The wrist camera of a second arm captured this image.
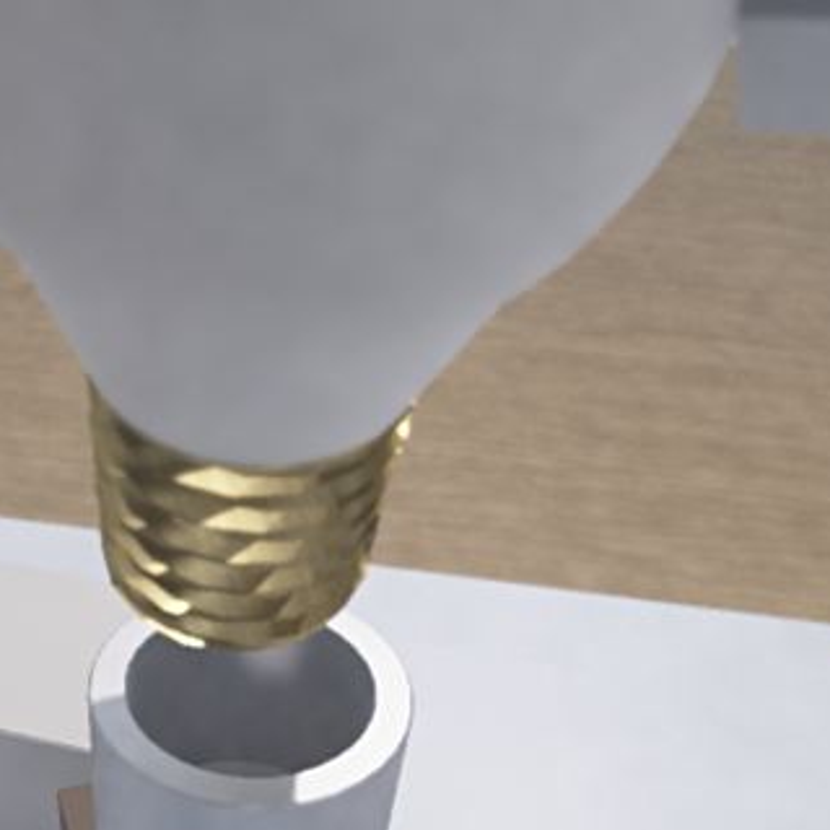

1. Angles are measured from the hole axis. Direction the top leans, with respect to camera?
Toward the camera.
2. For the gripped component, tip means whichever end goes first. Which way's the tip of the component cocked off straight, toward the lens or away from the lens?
Away
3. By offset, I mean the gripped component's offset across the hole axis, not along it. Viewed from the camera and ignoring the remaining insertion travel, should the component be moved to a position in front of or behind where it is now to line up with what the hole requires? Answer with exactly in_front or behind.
in_front
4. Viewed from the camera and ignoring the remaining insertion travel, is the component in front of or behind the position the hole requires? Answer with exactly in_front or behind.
behind
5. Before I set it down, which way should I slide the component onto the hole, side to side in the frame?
Right
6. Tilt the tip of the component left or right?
Right
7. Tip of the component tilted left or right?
Left
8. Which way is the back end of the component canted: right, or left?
It's canted right.
